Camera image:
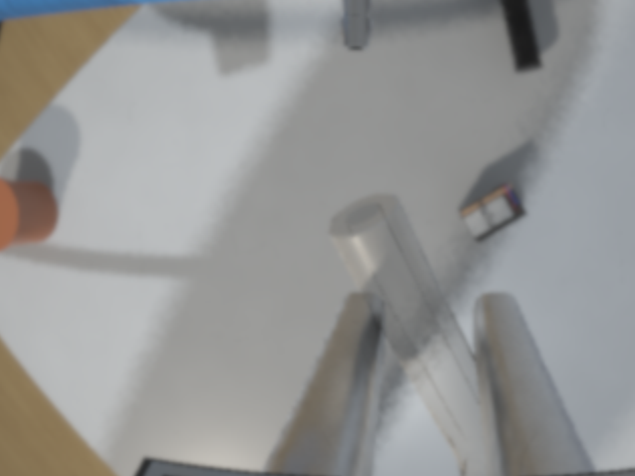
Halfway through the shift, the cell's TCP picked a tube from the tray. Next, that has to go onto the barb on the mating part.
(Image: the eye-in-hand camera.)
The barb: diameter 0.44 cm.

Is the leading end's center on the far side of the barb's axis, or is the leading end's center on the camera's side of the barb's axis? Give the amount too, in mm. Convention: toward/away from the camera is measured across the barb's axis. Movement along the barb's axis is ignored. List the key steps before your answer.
Leading end at (362, 213), barb at (355, 48)
Gap along the axis ≈ 21.4 mm
Pushed straight on, it lands at (364, 45)
Its miss has a component of 2.6 px towards the camera
Scale that way ≈ 1.81 px/mm
Offset = 2.6 / 1.81 = 1.4 mm
So: 1.4 mm to the camera's side
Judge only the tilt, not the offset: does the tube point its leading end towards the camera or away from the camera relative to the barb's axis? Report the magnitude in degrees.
26° towards
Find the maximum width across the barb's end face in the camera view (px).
26
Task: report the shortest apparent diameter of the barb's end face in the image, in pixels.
6
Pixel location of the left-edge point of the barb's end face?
(342, 47)
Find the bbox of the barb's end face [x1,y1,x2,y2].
[343, 45, 368, 51]
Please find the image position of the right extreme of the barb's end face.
(368, 48)
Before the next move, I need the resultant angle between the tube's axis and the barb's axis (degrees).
35
